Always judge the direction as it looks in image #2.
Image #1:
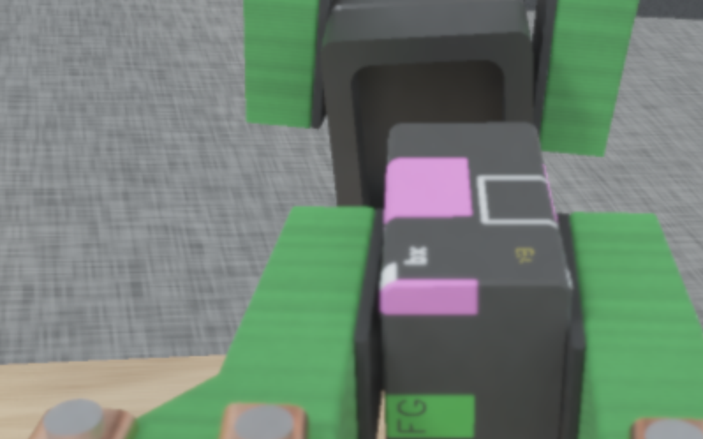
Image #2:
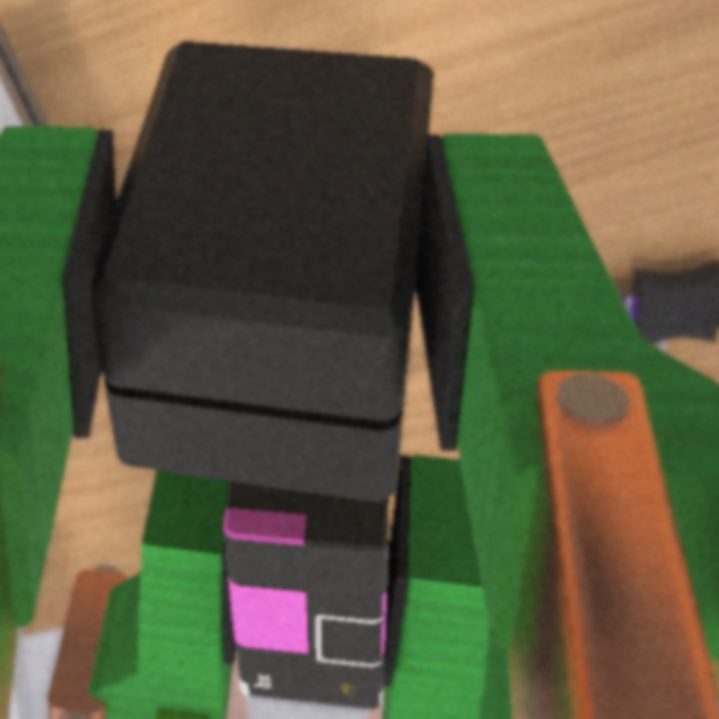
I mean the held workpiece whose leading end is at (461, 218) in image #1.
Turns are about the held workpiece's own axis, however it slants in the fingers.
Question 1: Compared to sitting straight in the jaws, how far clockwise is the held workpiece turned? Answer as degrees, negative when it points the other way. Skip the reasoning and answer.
0
